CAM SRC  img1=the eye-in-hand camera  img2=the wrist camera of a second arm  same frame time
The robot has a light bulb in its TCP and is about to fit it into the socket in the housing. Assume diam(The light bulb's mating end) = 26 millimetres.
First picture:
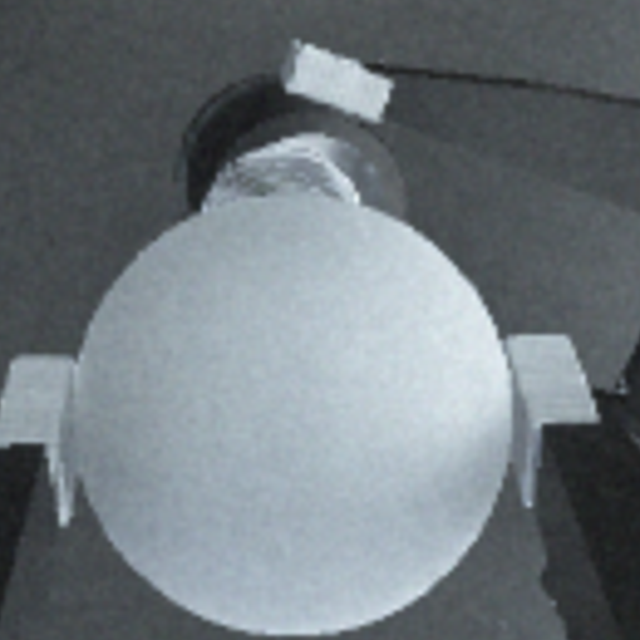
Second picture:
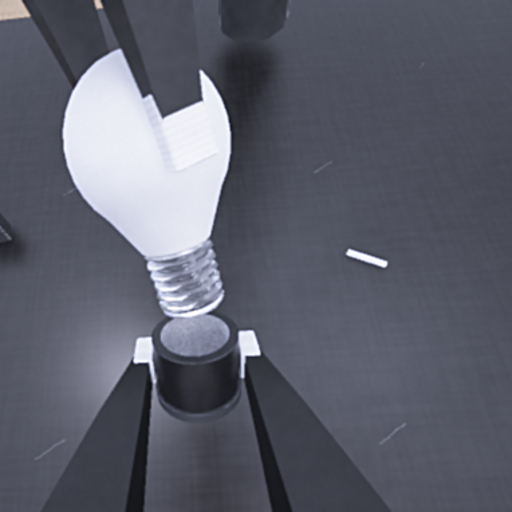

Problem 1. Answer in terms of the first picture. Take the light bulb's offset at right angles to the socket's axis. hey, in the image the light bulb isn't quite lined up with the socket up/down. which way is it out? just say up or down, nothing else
up
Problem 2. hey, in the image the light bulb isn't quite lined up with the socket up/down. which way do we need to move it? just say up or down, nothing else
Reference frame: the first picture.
down
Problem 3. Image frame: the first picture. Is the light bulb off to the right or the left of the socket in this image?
The left
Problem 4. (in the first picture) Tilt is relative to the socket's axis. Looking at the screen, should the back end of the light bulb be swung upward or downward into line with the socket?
upward
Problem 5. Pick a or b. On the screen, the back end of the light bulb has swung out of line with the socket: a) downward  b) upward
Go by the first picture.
a
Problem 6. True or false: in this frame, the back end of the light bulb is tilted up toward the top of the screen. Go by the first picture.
False
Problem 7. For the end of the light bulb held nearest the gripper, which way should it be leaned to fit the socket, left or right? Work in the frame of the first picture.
right
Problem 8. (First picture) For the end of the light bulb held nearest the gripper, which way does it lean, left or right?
left
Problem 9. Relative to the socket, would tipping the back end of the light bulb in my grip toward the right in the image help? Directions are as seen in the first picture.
Yes
